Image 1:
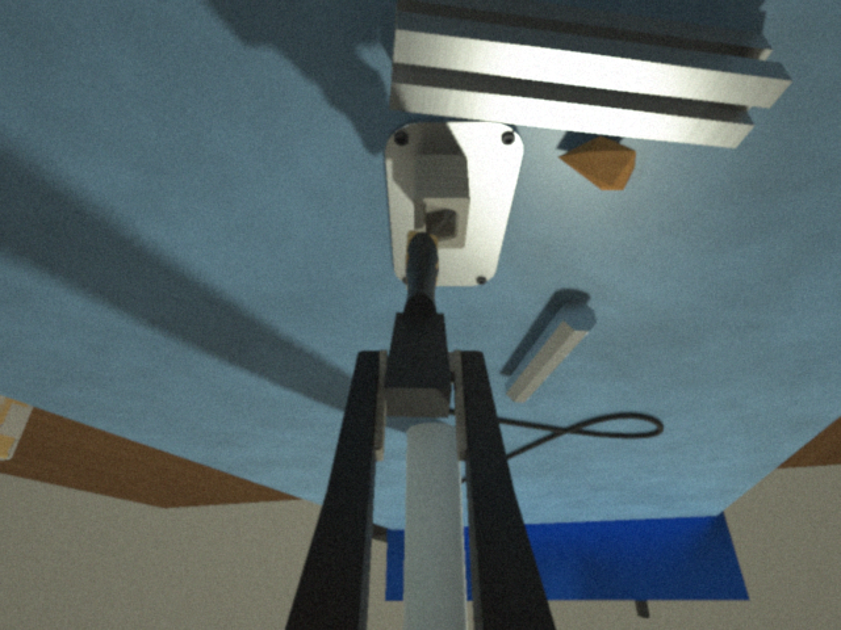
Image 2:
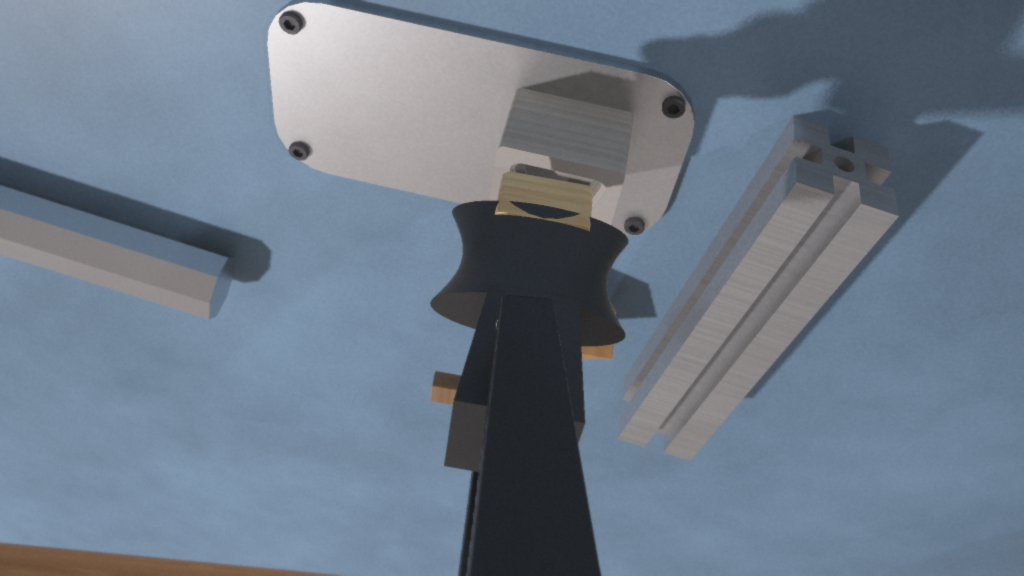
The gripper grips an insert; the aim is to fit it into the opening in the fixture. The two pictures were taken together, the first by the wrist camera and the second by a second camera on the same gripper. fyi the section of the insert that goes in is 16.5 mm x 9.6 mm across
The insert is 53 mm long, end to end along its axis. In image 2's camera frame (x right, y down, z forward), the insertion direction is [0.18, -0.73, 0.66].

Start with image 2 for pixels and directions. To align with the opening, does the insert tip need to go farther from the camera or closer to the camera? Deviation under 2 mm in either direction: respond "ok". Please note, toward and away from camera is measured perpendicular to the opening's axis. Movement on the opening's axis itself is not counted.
Farther
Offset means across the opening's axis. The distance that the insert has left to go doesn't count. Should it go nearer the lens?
No
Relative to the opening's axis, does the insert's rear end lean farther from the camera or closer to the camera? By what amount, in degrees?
Closer, 2 degrees
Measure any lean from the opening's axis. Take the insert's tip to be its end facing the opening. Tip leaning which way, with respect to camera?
Away from the camera.
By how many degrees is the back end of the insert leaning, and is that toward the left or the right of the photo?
4°, toward the right.
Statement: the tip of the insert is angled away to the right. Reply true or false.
false
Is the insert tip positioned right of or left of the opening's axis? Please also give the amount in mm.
Left, 2 mm
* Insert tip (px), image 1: (422, 247)
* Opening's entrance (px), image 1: (440, 225)
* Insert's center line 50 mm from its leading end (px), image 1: (417, 391)
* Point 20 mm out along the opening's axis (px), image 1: (442, 275)
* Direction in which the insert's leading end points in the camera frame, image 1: [0.03, -0.83, 0.56]
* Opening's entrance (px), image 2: (554, 193)
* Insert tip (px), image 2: (544, 197)
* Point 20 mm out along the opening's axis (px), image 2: (537, 267)
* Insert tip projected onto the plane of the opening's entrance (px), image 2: (551, 169)
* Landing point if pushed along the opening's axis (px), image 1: (422, 228)
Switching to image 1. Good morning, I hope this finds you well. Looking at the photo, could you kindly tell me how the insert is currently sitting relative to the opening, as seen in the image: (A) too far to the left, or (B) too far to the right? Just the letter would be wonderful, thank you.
A
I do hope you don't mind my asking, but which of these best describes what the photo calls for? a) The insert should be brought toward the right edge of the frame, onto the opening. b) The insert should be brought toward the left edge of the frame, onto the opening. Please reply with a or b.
a
